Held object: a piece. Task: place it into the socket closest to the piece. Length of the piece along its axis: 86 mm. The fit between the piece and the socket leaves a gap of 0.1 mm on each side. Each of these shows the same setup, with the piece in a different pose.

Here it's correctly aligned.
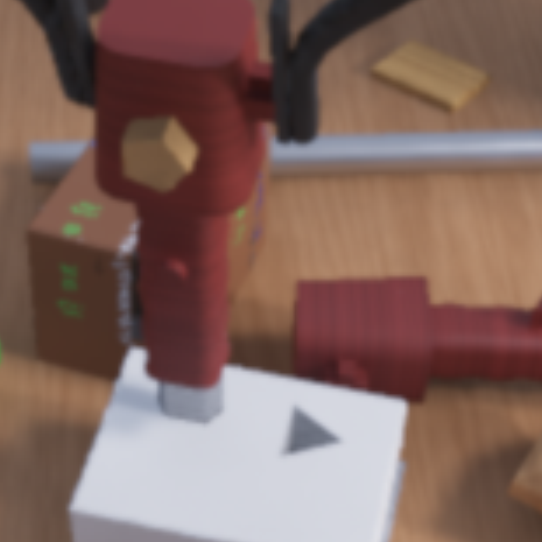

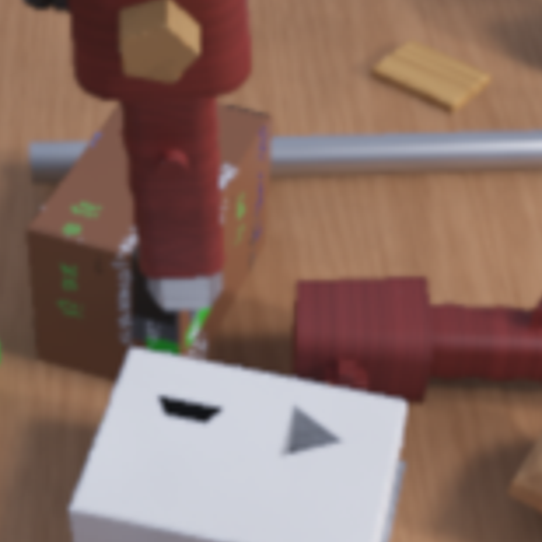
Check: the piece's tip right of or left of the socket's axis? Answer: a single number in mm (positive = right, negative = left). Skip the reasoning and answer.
0.2
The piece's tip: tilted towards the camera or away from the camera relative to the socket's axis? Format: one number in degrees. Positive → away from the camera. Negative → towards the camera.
7
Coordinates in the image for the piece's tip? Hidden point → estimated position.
(186, 298)
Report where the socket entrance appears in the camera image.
(188, 410)
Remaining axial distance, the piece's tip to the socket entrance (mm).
27.1 mm

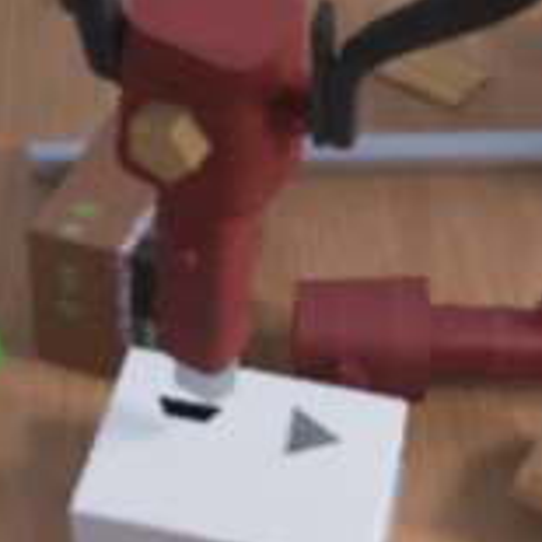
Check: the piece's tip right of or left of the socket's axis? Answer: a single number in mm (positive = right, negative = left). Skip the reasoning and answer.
2.0
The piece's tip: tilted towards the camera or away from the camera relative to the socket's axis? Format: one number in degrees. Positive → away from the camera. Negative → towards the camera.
5
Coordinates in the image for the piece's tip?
(198, 386)
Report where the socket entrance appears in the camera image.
(188, 410)
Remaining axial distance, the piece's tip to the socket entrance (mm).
11.5 mm

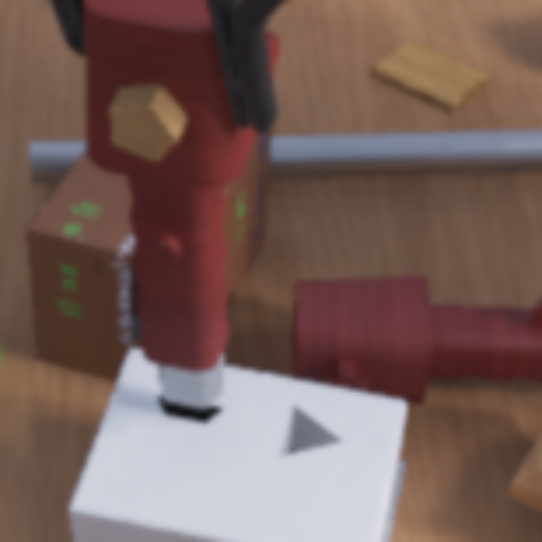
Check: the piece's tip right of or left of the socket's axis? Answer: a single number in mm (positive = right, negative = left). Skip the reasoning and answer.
0.0
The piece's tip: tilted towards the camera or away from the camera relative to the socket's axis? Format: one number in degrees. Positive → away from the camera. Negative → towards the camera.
-1
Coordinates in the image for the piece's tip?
(187, 395)
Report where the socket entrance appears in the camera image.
(188, 410)
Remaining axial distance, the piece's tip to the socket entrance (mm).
4.4 mm
